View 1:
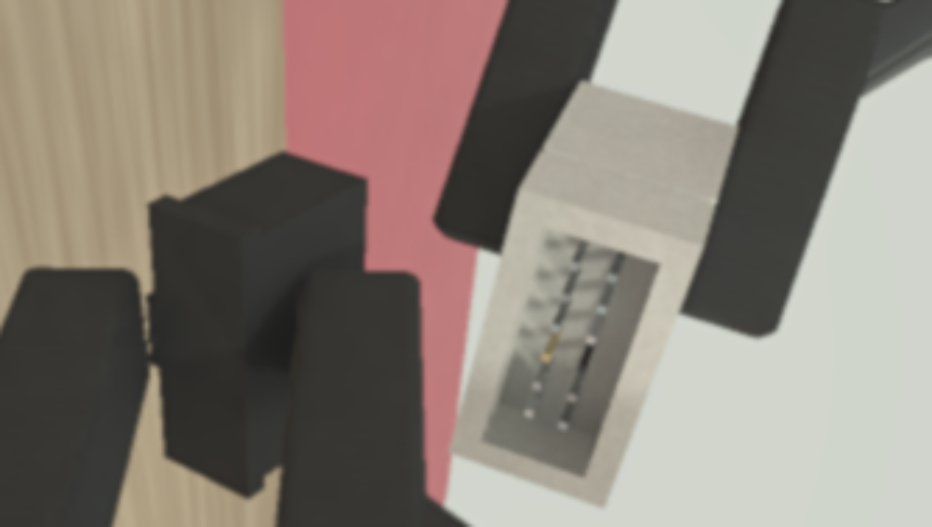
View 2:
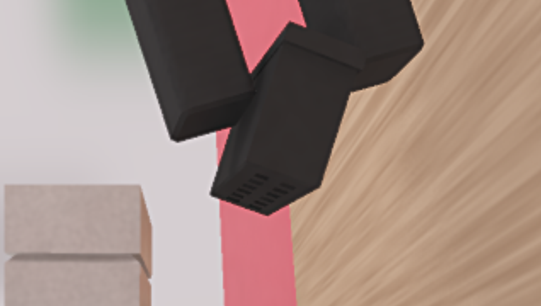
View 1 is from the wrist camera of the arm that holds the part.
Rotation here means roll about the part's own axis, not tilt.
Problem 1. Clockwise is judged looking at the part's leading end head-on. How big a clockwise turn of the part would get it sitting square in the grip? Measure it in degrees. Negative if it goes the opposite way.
+2

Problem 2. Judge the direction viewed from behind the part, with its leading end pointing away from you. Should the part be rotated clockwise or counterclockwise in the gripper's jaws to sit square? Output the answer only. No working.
counterclockwise

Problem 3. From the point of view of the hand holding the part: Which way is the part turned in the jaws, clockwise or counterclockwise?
clockwise

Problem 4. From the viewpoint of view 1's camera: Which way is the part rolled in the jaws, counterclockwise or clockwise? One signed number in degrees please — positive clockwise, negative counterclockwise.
+2
